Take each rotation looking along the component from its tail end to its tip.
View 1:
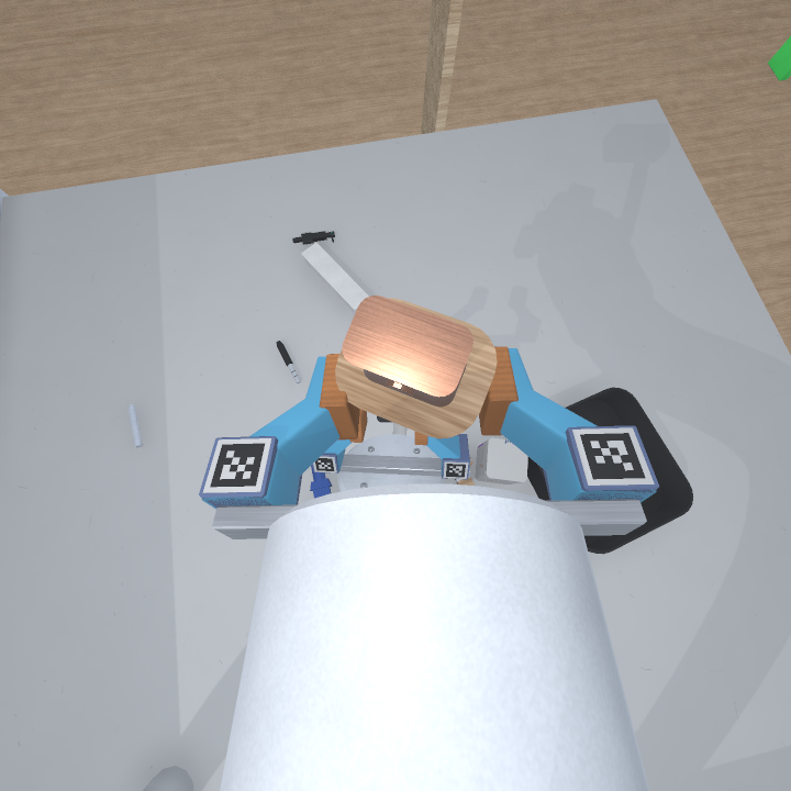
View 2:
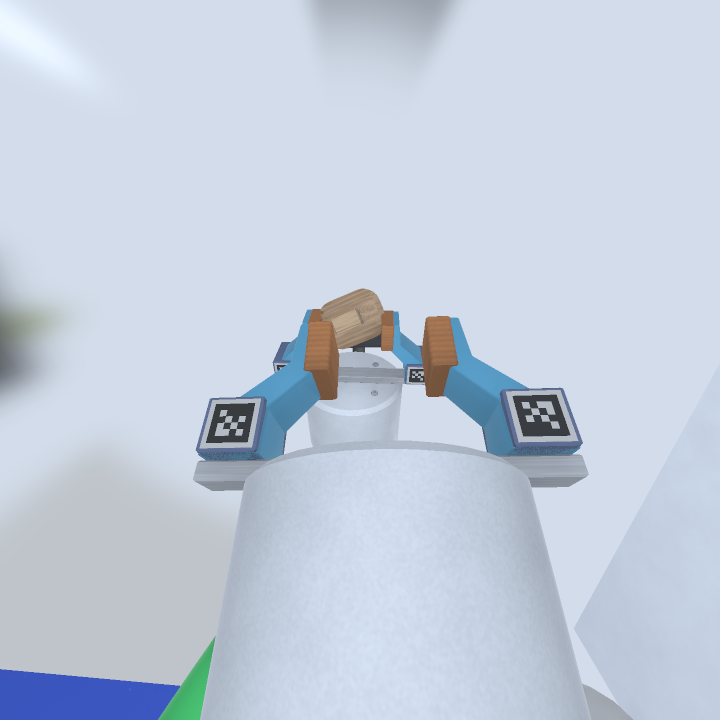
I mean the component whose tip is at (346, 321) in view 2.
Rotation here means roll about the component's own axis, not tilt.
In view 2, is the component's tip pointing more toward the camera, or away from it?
Toward
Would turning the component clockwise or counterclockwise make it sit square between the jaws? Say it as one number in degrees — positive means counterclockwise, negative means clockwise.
23.8
